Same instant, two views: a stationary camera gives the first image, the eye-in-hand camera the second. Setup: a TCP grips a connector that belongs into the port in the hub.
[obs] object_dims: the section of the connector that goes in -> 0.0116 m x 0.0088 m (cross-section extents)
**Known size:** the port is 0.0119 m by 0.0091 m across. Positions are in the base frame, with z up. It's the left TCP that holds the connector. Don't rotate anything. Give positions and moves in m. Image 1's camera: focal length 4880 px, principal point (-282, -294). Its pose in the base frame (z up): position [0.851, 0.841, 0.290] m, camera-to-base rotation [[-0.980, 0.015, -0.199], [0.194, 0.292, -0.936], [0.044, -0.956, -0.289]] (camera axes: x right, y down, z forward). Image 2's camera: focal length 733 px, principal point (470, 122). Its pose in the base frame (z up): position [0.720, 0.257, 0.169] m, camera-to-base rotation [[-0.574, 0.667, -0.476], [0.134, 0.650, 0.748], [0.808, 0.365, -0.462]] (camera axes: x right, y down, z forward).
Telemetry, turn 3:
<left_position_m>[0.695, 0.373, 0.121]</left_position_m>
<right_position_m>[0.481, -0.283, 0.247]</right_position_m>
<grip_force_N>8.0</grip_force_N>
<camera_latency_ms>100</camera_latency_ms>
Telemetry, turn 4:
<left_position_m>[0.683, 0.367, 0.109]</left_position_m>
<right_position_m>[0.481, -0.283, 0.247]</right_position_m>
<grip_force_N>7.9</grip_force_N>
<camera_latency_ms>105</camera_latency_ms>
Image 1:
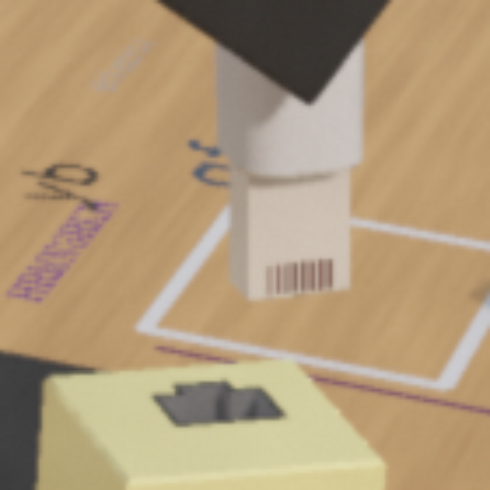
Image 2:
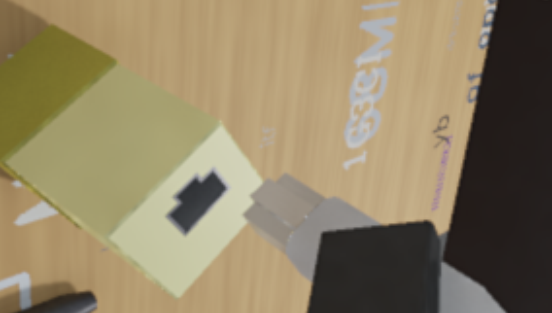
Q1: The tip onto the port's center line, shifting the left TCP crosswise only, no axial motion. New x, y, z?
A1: [0.690, 0.368, 0.109]
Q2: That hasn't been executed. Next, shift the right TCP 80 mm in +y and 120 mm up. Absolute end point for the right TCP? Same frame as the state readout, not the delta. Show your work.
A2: Now at [0.481, -0.283, 0.247]
Move by [0.000, 0.080, 0.120]
x: 0.481 + 0.000 = 0.481
y: -0.283 + 0.080 = -0.203
z: 0.247 + 0.120 = 0.367
Final answer: [0.481, -0.203, 0.367]
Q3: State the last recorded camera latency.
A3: 105 ms
